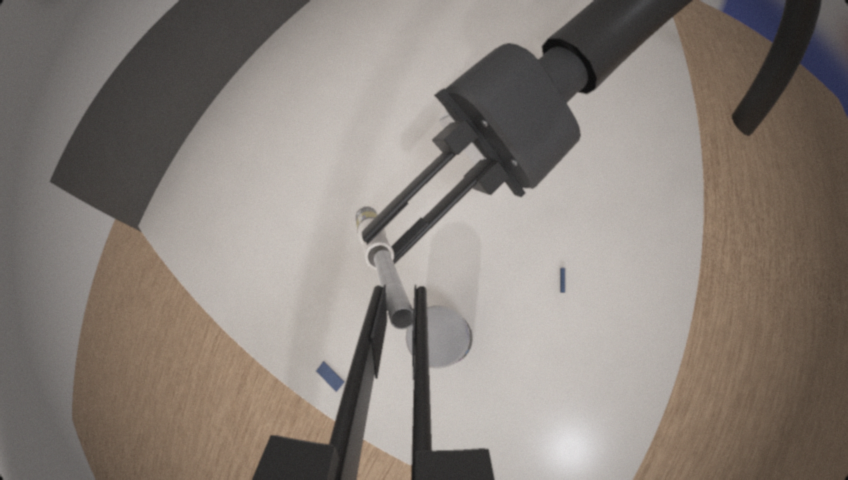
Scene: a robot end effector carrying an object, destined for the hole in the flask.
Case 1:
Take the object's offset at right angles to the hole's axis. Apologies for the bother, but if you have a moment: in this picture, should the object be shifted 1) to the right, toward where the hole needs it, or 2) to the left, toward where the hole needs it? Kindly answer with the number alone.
2
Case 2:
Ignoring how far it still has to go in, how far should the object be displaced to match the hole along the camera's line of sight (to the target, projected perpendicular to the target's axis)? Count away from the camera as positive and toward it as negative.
+1.2 mm
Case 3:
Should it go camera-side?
No.
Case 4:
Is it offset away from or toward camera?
Toward
